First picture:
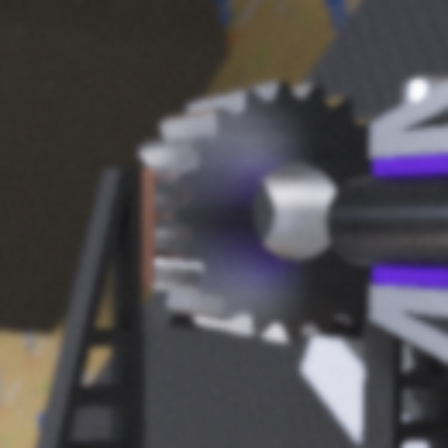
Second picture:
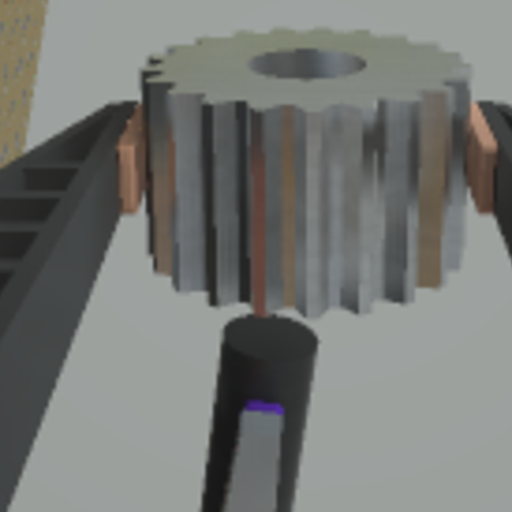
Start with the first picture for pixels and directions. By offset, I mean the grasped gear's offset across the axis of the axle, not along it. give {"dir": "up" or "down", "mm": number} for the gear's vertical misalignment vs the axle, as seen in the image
{"dir": "up", "mm": 1}
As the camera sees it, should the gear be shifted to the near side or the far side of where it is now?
the far side
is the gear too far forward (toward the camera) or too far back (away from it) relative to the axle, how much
too far forward, 3 mm
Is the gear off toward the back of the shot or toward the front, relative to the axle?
Toward the front
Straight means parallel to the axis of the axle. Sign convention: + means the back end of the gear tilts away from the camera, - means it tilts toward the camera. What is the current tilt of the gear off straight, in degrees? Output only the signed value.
+8
